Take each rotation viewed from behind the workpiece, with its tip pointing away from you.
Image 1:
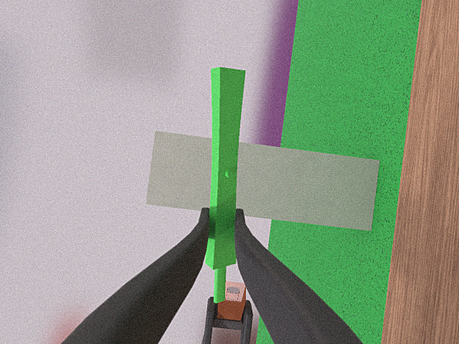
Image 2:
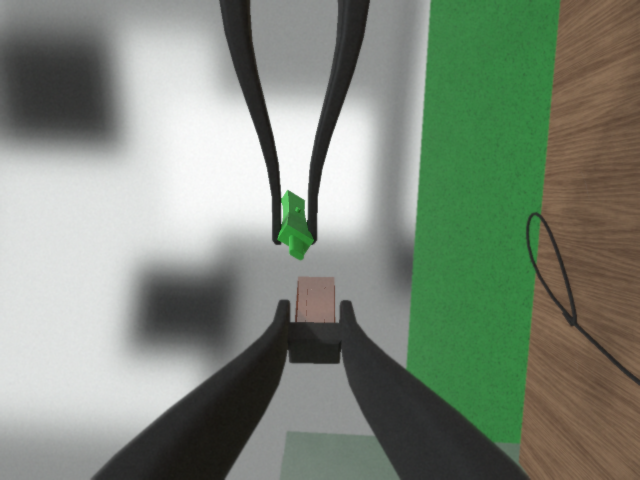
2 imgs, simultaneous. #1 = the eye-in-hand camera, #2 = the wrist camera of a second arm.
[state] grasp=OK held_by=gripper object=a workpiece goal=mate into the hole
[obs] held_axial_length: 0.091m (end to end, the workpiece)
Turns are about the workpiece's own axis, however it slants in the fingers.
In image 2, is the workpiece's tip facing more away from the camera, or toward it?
Toward
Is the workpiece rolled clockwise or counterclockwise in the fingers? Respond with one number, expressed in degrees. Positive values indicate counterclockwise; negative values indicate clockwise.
+32
